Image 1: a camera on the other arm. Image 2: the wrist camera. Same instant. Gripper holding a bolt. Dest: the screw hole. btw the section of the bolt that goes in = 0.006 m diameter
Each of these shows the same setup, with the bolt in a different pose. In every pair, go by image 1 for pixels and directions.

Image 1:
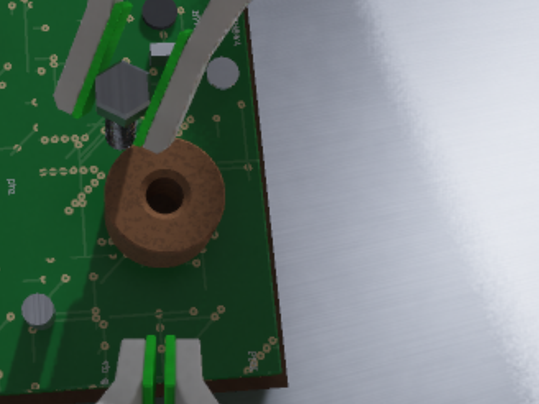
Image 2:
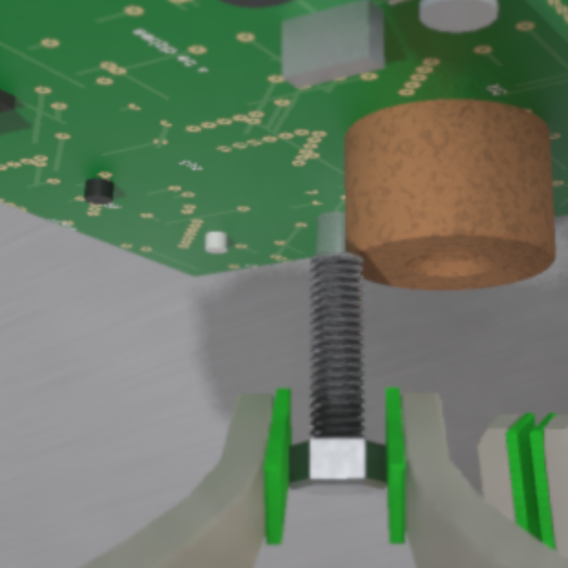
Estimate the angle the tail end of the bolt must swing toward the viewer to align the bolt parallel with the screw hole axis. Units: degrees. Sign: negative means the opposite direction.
0.1
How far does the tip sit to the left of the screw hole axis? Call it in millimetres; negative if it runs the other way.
10.2
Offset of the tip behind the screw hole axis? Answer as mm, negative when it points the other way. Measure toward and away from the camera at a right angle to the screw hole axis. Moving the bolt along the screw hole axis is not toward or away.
9.9
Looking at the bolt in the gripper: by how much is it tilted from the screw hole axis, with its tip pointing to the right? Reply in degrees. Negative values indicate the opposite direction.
-0.3

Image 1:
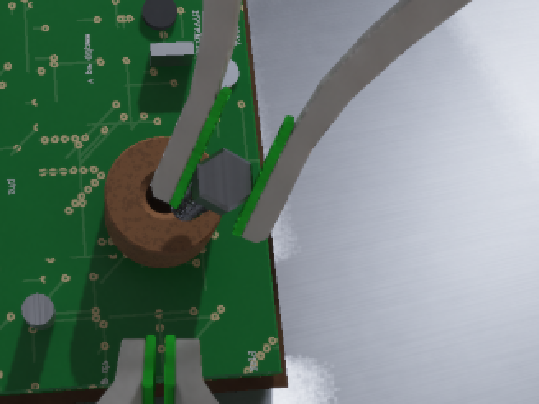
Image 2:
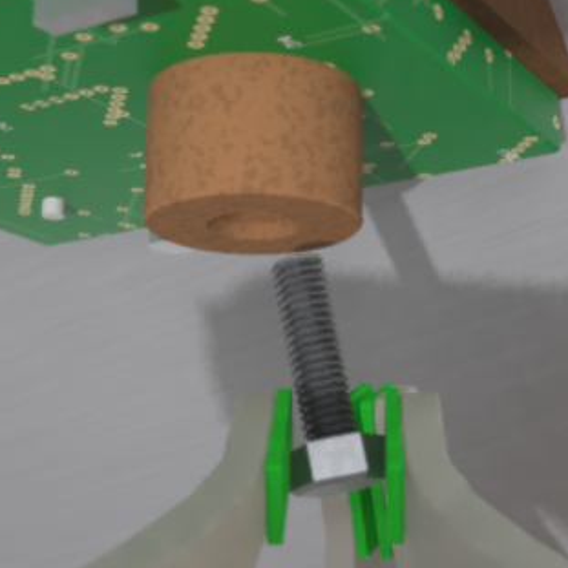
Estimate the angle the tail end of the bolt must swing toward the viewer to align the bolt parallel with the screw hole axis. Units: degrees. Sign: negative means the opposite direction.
-0.3
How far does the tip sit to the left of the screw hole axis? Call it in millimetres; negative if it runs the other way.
-4.3
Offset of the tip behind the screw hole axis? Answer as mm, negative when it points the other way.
-2.2
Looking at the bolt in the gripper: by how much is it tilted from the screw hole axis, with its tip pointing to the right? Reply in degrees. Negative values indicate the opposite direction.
-11.5

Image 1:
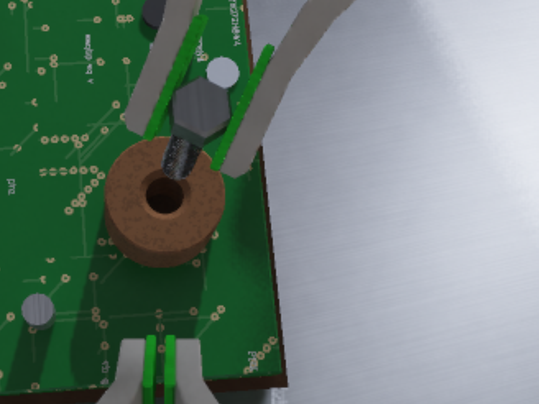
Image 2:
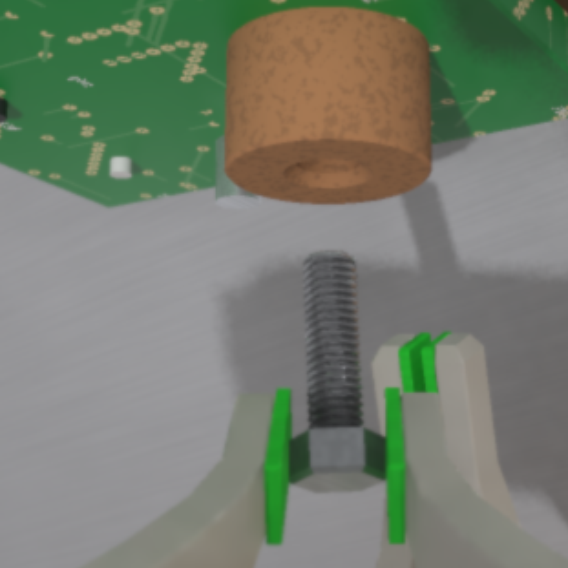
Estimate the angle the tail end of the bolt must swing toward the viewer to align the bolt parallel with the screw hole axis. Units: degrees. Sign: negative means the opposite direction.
6.8
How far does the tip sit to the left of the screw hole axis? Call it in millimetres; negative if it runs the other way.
-0.7
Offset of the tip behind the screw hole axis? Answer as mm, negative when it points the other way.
2.7
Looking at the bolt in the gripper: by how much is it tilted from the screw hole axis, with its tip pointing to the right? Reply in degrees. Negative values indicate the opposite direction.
-3.5
